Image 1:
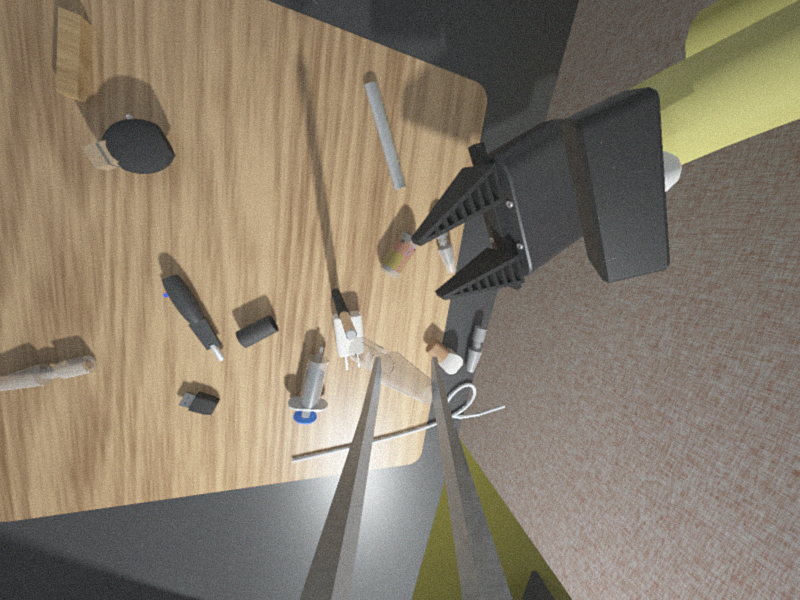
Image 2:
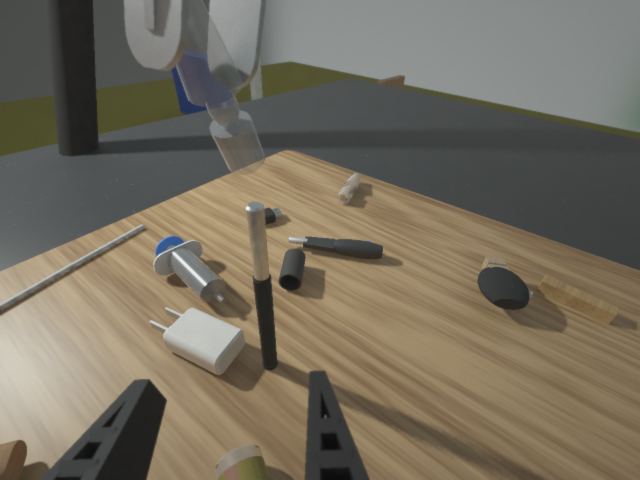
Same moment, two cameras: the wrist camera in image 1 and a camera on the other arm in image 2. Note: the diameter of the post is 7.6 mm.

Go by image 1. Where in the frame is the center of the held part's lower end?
x=359, y=348

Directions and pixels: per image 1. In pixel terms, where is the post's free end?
x=351, y=335

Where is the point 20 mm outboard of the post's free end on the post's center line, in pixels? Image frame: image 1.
x=356, y=347

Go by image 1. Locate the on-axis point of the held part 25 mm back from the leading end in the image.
x=384, y=364

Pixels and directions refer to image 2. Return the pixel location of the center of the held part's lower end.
x=246, y=161

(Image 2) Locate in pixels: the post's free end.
x=254, y=205

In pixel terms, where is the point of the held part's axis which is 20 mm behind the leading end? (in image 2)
x=227, y=116

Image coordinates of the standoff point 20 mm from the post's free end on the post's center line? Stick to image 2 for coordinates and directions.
x=250, y=159

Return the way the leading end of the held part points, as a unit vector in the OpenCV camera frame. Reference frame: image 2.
[0.13, 0.54, 0.83]

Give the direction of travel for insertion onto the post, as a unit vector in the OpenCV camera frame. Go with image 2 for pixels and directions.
[-0.04, 0.79, 0.61]

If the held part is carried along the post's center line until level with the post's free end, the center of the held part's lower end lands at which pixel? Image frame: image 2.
x=251, y=206

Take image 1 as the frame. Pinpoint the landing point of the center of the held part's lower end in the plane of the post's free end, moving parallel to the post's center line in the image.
x=354, y=335

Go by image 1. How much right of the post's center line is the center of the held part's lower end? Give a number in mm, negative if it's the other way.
+1

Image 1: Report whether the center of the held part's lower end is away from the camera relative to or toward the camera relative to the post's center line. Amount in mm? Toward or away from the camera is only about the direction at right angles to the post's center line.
Away, 1 mm
